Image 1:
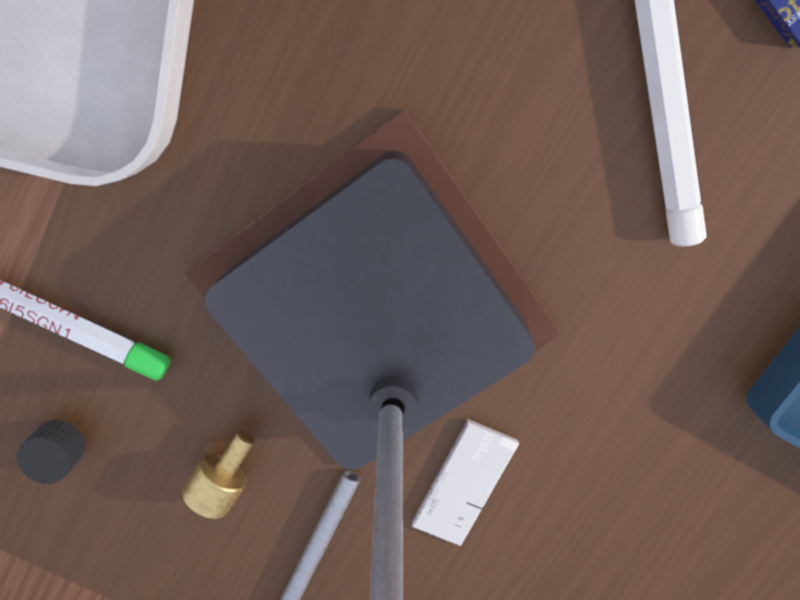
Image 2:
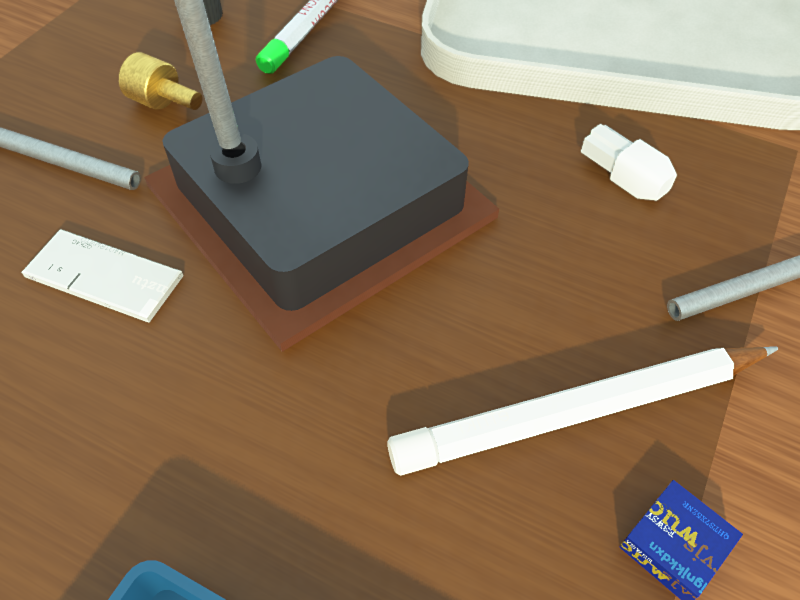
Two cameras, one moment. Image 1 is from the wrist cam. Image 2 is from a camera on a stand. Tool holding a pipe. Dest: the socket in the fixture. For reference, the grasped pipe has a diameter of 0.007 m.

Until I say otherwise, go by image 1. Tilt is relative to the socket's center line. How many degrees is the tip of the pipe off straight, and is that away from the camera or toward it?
2°, toward the camera

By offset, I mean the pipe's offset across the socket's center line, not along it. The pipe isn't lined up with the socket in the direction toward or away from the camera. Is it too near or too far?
Too far

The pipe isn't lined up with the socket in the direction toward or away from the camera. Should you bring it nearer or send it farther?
Nearer

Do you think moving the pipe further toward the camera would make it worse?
No
